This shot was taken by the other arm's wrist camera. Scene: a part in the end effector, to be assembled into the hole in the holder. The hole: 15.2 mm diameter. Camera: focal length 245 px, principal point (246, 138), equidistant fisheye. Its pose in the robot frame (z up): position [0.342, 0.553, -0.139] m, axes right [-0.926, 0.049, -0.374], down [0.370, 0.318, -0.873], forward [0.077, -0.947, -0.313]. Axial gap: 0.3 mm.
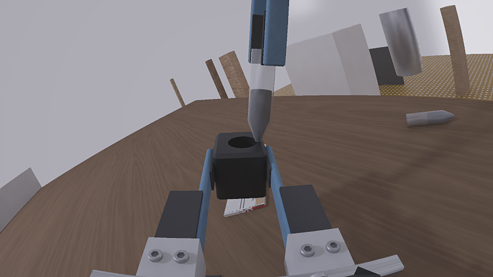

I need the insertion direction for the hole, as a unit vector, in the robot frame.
[0.34, -0.08, -0.94]
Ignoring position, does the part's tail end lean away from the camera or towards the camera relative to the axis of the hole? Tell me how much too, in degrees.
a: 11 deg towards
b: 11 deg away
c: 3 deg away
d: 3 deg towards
c
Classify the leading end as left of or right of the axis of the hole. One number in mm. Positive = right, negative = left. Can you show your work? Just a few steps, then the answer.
Leading end at (258, 141), hole at (242, 142)
Gap along the axis ≈ 0.3 mm
Pushed straight in, it lands at (258, 141)
Its miss has a component of 15.7 px right
Scale that way ≈ 1.91 px/mm
Offset = 15.7 / 1.91 = 8.2 mm
Answer: 8.2
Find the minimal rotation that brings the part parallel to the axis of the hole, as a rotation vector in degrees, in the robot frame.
[-3, 5, -1]
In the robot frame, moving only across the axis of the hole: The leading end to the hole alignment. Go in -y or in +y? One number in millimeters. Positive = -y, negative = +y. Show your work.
Move right ≈ -8.2 mm, along [-0.94, 0.05, -0.35]
Move away from the camera ≈ 0.0 mm, along [-0.08, -1.00, 0.05]
y: -8.2 × 0.05 + 0.0 × -1.0 = -0.4 mm
Answer: 0.4
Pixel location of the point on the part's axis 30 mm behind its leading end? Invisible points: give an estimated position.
(262, 83)
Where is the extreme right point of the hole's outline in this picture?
(256, 141)
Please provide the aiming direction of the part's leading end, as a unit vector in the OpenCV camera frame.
[-0.05, 0.94, 0.34]
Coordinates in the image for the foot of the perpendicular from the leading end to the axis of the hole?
(242, 141)
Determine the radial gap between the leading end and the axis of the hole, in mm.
8.2 mm
